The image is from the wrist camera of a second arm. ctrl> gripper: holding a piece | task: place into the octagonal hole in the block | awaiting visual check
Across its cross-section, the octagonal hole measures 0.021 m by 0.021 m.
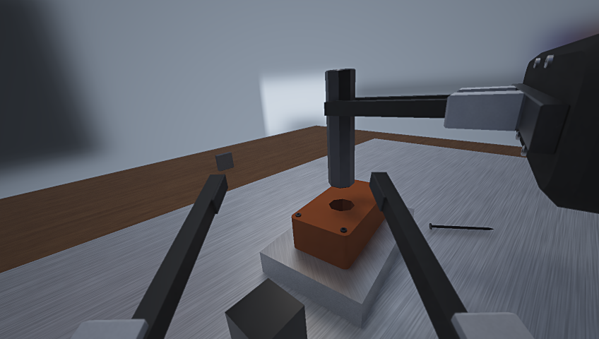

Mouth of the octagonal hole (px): [341, 204]
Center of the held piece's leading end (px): [341, 183]
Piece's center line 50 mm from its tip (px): [340, 124]
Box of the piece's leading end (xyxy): [329, 179, 352, 188]
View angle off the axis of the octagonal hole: 61°
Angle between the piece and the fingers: 90°
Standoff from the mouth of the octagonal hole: 20 mm
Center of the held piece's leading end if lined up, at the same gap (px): [341, 183]
